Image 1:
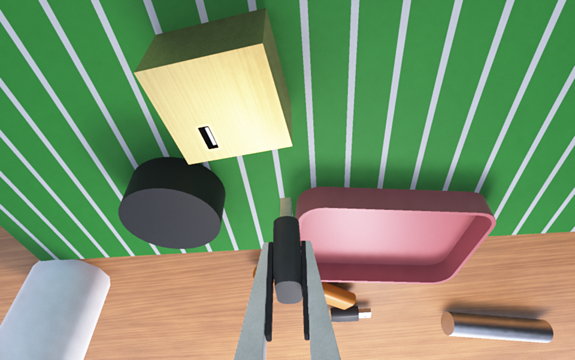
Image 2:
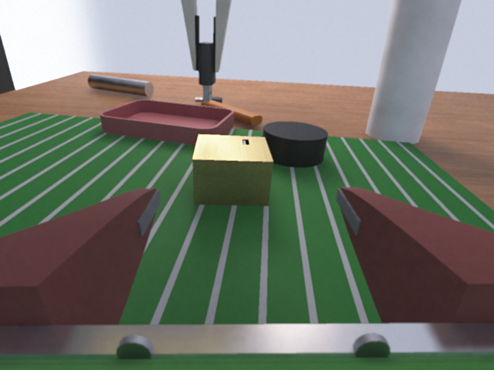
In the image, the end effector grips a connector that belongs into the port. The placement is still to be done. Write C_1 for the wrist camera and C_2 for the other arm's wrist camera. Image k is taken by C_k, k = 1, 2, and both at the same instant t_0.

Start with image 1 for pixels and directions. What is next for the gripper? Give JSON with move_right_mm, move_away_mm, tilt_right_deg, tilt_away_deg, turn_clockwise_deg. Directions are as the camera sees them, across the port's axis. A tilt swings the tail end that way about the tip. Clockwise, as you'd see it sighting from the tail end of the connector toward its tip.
{"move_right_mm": -35.8, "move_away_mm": -13.7, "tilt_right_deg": -1, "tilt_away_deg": 1, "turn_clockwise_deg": -9}
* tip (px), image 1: (286, 206)
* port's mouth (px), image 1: (208, 137)
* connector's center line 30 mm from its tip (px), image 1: (288, 269)
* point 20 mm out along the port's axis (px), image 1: (200, 170)
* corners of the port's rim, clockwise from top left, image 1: (197, 127), (208, 125), (219, 147), (208, 149)
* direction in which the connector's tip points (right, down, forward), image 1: [-0.02, -0.72, 0.70]
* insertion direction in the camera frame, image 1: [-0.01, -0.72, 0.69]
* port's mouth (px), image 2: (245, 142)
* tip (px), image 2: (207, 100)
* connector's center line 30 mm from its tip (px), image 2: (207, 56)
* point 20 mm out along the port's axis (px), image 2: (247, 113)
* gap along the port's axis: 22 mm
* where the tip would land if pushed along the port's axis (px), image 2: (207, 129)
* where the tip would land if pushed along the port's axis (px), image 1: (286, 169)
